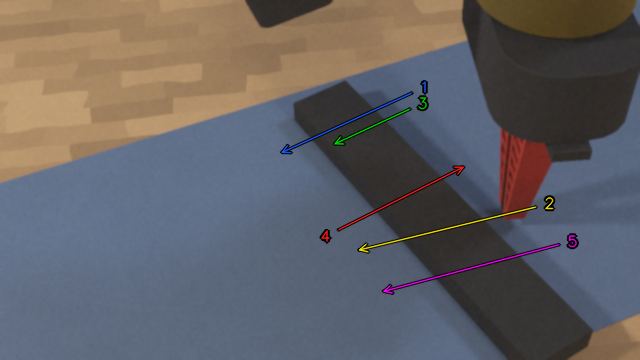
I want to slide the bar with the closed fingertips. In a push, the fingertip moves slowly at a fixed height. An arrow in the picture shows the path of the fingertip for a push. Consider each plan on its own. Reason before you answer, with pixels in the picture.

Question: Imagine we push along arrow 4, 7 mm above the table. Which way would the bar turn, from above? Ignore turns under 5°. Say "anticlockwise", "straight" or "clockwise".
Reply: Center of mass: [425, 212]
Path: [338, 229] to [463, 167]
Looking along the push, its line passes 14 mm left of the center of mass.
Pushing on the left turns it clockwise.
Answer: clockwise

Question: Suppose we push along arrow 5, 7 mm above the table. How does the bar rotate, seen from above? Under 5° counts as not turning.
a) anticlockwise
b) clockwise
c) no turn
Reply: Center of mass: [425, 212]
Path: [559, 244] to [383, 291]
Looking along the push, its line passes 40 mm left of the center of mass.
Pushing on the left turns it clockwise.
Answer: b
